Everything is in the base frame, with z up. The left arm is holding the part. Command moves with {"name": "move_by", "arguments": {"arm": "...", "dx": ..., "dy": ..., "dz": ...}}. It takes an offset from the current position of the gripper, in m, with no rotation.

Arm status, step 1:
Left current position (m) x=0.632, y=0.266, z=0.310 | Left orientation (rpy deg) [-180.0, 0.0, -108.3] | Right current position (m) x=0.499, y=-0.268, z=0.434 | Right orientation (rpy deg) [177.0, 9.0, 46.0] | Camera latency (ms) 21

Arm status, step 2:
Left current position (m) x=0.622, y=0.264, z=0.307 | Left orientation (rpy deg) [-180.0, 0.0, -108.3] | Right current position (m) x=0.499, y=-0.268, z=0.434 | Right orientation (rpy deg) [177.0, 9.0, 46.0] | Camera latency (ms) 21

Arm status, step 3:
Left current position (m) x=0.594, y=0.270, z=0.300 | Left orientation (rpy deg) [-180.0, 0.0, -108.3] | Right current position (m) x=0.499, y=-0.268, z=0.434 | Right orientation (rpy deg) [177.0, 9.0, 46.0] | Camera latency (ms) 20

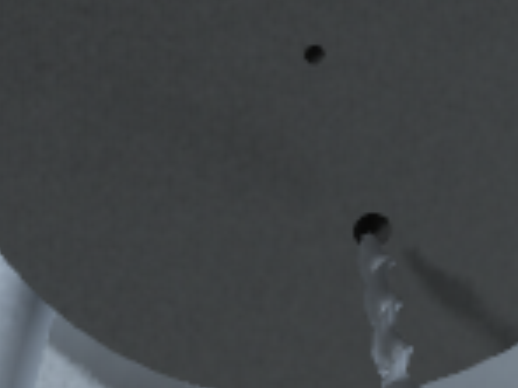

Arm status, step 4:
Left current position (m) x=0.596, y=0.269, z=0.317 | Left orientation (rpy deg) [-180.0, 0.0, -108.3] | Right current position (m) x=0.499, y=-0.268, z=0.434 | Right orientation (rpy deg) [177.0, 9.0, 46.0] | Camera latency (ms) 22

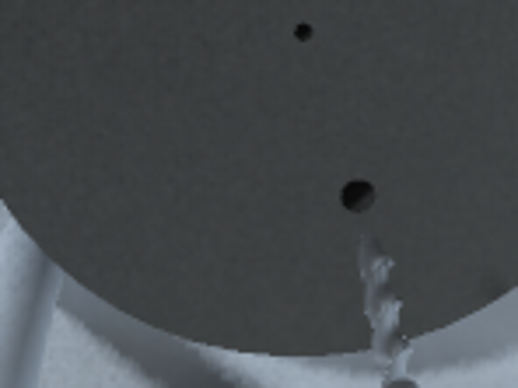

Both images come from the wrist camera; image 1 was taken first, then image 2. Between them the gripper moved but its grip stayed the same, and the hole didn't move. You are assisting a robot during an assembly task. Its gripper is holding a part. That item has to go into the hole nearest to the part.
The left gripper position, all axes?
x=0.596, y=0.269, z=0.317
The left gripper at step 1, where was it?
x=0.632, y=0.266, z=0.310
